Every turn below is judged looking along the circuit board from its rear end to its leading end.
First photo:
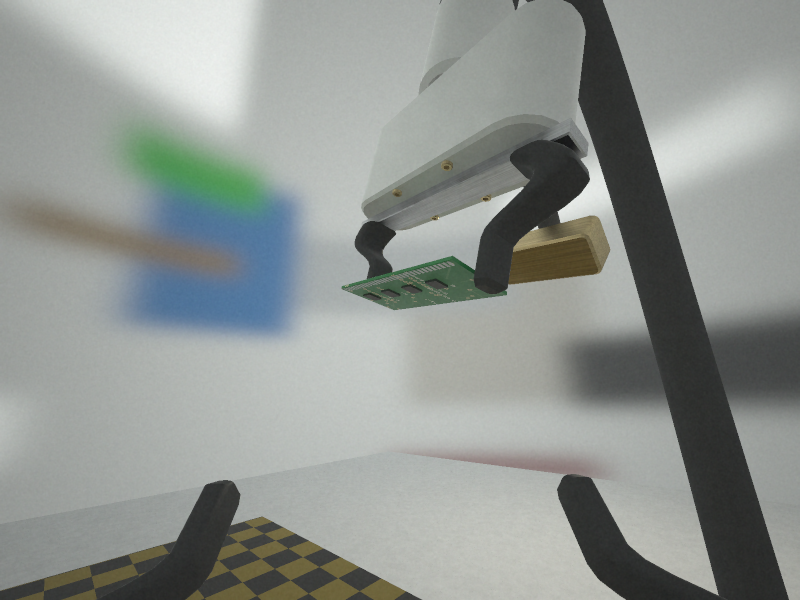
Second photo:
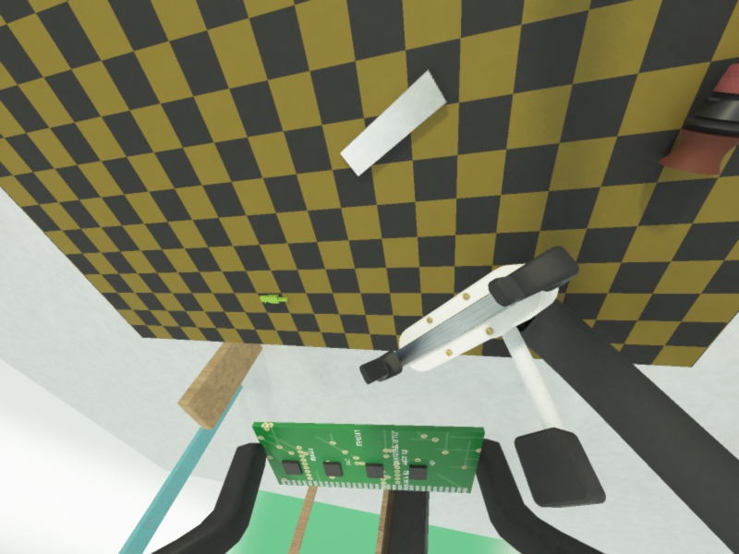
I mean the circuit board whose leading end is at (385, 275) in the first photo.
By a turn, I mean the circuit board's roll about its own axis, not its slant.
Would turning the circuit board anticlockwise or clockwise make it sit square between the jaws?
Anticlockwise
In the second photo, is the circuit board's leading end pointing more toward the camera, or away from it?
Away
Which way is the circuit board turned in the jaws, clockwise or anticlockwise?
Clockwise
